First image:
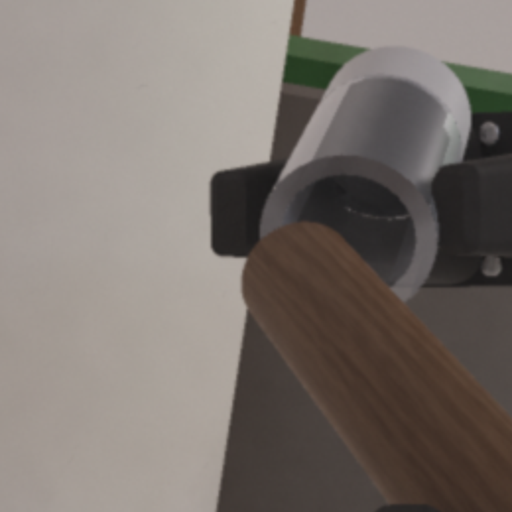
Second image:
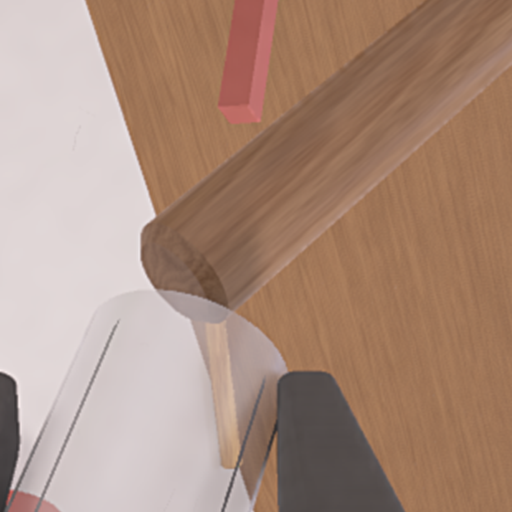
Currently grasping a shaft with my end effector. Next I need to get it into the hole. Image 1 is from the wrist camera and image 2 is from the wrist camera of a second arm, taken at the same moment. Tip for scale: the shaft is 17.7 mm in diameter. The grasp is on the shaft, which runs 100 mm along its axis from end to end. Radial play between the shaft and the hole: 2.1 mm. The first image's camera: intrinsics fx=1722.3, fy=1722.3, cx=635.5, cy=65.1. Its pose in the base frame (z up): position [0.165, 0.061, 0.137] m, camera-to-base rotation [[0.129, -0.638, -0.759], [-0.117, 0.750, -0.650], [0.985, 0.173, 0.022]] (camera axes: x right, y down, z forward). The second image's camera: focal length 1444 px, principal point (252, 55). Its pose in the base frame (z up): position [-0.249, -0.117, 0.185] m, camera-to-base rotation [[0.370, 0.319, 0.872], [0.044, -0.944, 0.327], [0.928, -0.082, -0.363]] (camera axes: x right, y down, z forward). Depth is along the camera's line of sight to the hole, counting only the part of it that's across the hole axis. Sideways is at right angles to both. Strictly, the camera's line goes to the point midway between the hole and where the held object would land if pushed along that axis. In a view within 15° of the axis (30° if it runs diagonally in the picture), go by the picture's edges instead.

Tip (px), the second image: (173, 281)
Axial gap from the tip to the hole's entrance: 13.3 mm
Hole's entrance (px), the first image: (348, 237)
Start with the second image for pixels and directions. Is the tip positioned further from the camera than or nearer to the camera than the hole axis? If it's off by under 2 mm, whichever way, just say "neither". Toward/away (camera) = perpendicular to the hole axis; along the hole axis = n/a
Further
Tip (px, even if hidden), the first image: (294, 272)
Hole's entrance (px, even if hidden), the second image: (186, 361)
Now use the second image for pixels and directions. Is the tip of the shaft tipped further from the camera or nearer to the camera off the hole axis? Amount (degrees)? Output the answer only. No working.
10° further
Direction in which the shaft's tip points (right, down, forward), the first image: [-0.46, -0.25, 0.85]
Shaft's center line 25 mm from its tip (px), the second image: (289, 183)
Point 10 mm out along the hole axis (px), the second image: (208, 304)
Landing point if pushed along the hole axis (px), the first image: (310, 237)
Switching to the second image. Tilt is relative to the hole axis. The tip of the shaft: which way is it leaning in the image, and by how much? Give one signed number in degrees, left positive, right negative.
26°
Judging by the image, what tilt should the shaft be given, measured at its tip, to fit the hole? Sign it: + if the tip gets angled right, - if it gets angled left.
26°
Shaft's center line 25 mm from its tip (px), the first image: (345, 334)
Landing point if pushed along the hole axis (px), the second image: (144, 355)
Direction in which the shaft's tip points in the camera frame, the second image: [-0.67, 0.51, -0.53]
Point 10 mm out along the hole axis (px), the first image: (338, 263)
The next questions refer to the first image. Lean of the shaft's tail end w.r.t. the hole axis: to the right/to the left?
Right
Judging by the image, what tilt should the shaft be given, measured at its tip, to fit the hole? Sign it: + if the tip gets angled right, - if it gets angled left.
24°
